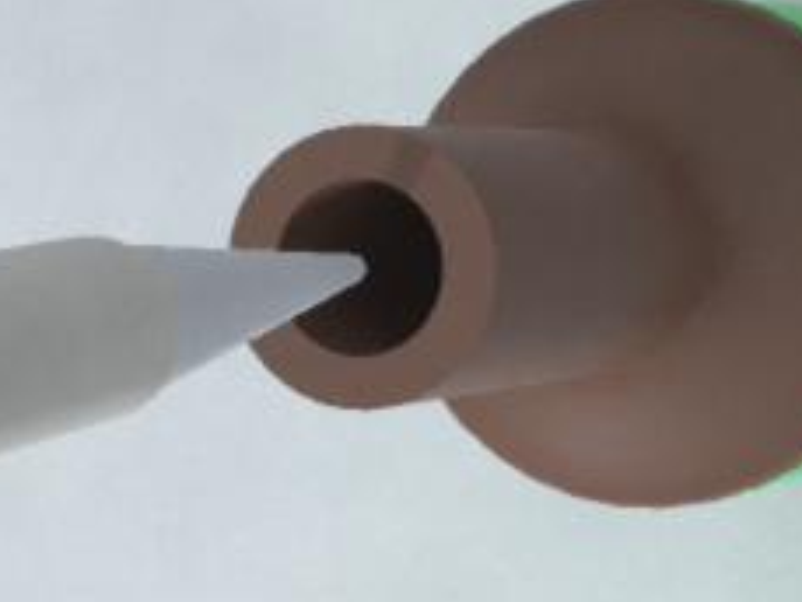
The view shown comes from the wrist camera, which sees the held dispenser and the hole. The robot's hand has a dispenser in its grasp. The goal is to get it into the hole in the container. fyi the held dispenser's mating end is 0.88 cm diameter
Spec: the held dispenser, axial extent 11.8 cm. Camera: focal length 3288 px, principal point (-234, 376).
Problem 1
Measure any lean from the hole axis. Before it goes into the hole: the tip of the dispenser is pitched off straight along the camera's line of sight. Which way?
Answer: Away from the lens
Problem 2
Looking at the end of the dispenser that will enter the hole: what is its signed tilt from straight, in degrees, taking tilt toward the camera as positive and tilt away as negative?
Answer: -5°
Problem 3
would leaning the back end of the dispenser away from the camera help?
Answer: yes
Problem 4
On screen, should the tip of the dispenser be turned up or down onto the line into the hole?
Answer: down
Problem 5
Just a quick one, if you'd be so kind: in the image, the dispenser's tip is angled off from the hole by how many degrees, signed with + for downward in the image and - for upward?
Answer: -3°
